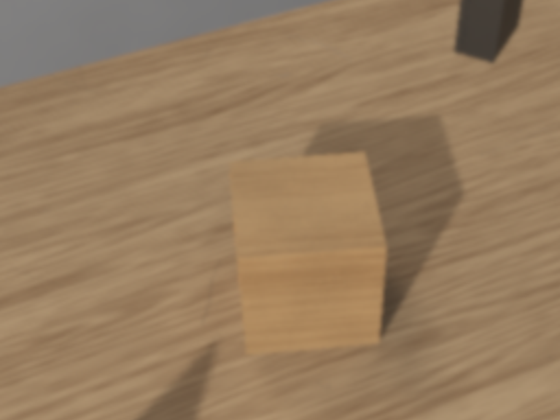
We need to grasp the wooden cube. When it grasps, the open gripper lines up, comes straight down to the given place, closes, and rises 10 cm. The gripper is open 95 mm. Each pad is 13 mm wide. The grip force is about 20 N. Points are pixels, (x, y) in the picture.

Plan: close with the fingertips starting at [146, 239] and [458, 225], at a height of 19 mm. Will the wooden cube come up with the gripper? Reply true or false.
true
